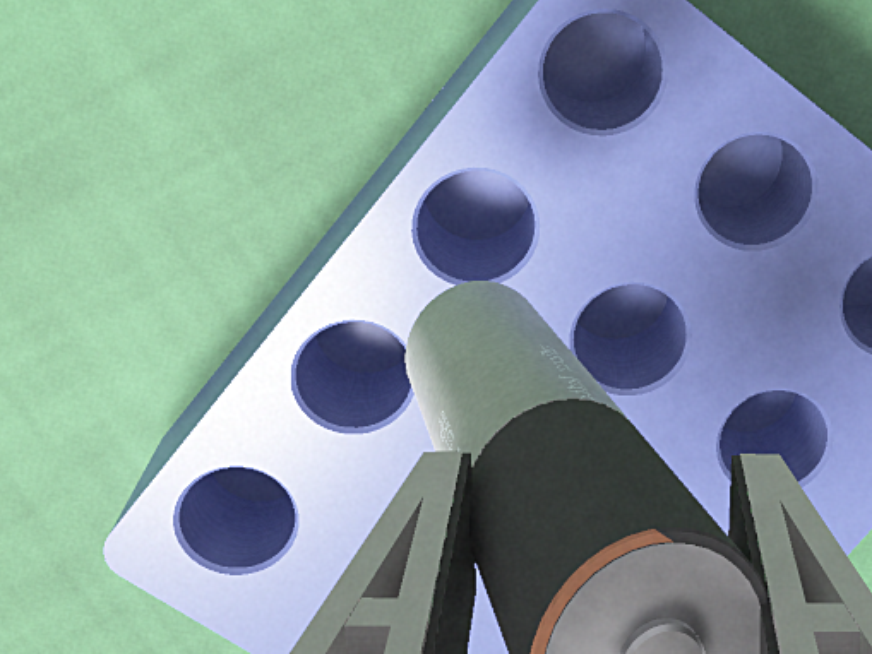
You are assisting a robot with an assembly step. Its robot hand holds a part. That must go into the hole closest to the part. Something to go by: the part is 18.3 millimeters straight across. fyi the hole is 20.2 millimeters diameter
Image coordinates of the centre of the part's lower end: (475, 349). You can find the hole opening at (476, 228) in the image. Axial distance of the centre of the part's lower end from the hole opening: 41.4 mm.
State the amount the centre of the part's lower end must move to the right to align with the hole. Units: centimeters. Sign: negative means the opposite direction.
-0.1
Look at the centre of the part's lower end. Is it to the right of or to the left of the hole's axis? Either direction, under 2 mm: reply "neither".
neither
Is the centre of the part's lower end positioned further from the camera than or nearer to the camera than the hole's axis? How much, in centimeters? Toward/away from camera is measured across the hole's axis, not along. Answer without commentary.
0.0 cm
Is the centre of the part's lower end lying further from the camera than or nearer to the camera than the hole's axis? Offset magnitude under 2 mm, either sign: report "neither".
neither
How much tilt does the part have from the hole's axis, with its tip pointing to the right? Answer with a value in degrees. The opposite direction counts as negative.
-12
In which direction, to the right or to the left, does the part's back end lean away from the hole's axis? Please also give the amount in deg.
12° right
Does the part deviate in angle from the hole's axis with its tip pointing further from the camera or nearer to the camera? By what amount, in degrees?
9° further
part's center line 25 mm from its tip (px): (520, 427)
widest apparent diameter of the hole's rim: 119 px
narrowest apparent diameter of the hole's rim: 111 px
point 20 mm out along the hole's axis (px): (474, 278)
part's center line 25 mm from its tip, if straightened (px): (471, 466)
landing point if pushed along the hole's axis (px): (479, 228)
